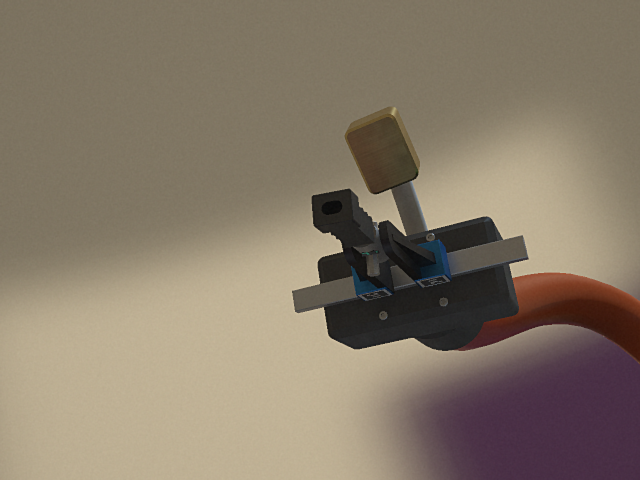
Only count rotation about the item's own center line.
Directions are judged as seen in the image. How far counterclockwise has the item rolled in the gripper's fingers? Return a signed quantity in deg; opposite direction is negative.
-5
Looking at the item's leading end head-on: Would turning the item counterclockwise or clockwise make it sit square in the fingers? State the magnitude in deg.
Counterclockwise, 5 deg
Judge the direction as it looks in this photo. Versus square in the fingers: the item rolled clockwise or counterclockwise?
Clockwise
